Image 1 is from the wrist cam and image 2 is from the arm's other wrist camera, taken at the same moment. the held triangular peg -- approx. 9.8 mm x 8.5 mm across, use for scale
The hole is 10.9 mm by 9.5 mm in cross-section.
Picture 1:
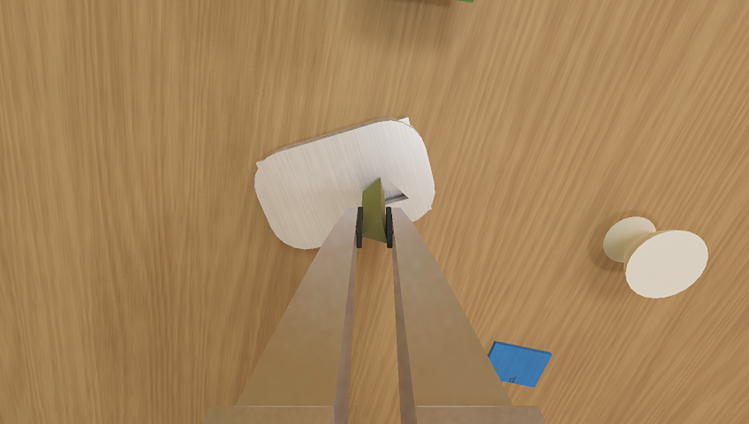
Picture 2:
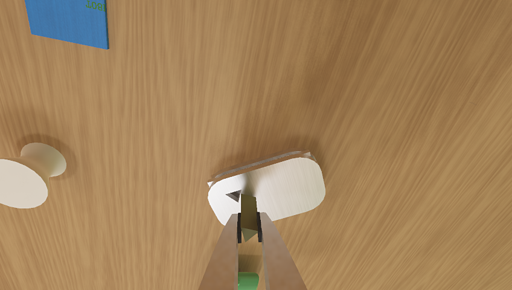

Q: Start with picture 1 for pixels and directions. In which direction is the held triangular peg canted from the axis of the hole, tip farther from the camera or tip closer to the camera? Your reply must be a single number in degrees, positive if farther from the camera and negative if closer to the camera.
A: -9
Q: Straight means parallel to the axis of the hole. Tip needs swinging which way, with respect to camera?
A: Away from the camera.
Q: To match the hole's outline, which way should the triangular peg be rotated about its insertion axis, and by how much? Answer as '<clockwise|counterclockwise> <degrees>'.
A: counterclockwise 35
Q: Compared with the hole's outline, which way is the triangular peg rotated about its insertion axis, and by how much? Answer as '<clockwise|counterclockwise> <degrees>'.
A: clockwise 35
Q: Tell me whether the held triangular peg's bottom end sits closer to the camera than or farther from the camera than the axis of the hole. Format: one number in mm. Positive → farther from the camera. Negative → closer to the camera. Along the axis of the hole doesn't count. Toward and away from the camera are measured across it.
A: -3
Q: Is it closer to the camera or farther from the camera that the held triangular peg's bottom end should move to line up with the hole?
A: Farther
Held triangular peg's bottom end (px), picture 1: (375, 189)
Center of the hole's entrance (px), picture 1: (394, 195)
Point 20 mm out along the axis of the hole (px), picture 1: (396, 213)
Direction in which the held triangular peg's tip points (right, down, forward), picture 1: [0.00, -0.52, 0.86]
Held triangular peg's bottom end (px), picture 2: (247, 199)
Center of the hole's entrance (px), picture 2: (234, 195)
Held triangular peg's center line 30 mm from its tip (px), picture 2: (248, 231)
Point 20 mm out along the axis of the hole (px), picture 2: (234, 219)
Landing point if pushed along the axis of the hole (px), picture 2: (247, 198)
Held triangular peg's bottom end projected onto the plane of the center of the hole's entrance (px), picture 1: (375, 188)
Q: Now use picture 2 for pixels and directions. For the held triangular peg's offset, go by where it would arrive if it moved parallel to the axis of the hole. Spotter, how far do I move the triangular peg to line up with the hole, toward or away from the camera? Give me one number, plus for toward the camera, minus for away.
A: +3 mm
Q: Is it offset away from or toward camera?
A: Away
